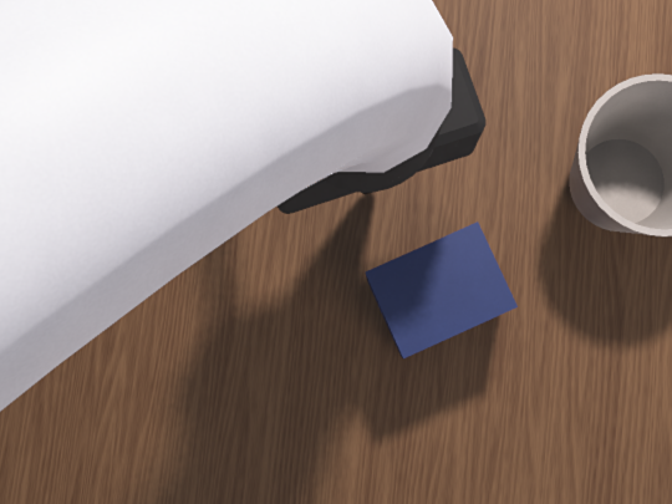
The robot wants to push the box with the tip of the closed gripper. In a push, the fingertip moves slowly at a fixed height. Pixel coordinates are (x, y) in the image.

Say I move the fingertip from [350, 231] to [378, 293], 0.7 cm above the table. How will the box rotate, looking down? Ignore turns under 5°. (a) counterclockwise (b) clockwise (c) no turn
a
